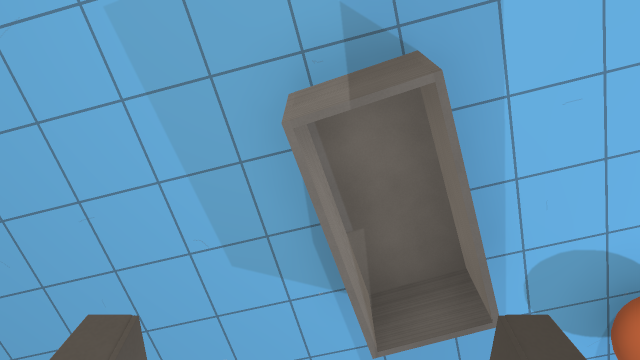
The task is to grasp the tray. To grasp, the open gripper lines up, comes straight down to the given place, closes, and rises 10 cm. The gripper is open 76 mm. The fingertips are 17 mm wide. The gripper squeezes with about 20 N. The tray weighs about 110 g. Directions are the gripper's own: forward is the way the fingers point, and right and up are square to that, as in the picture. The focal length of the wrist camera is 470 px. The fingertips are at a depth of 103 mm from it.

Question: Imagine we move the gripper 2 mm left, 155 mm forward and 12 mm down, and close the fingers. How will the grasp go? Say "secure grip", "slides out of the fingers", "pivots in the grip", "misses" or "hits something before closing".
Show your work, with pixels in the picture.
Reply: Open fingertips: [242, 150] and [385, 150]
Their height above the table: 21 mm
Way in: clear.
The fingers overlap it by 33 mm from their tips.
Width at the pads: 8 mm
Once gripped, the pads press on it head-on.
Weight: about 110 g
Center of mass: [393, 204], 58 mm horizontally from the middle of where it's gripped
The pads can hold that.
Answer: secure grip
